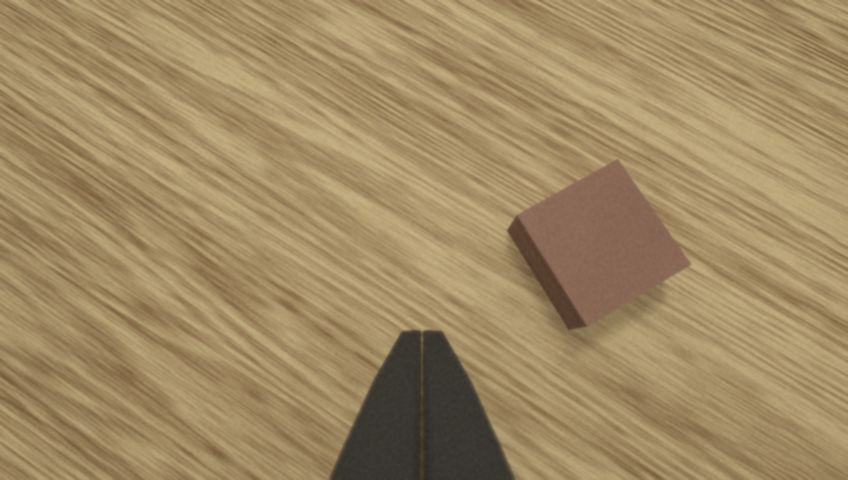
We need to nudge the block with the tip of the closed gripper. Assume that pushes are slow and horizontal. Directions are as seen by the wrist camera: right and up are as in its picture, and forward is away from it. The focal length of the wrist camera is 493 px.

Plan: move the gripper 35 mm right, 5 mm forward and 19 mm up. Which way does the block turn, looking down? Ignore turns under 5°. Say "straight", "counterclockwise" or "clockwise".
straight
